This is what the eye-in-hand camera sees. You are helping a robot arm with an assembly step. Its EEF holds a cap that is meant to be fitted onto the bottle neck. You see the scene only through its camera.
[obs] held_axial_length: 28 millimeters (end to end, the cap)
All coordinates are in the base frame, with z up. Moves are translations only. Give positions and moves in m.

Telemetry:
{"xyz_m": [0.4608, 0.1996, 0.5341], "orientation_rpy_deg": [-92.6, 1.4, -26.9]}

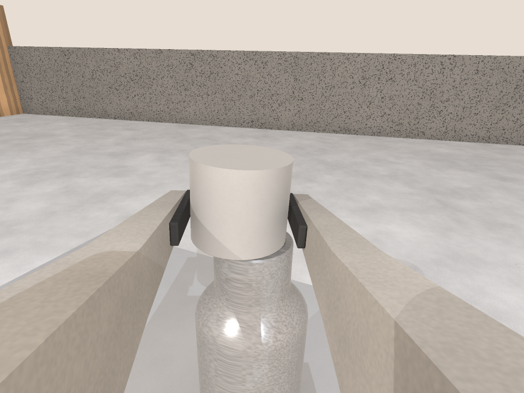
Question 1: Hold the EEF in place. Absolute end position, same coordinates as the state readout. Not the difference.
[0.4608, 0.1996, 0.5341]
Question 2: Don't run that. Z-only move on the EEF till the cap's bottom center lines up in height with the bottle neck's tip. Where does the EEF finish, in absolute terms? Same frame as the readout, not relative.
[0.4608, 0.1996, 0.5324]
